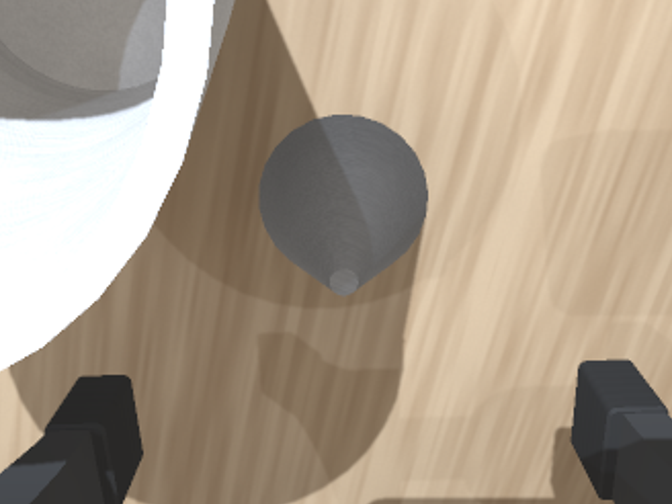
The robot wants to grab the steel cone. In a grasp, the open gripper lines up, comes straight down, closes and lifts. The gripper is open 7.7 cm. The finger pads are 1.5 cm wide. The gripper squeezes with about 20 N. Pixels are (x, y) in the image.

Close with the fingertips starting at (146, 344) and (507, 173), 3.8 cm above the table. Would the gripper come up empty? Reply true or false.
false
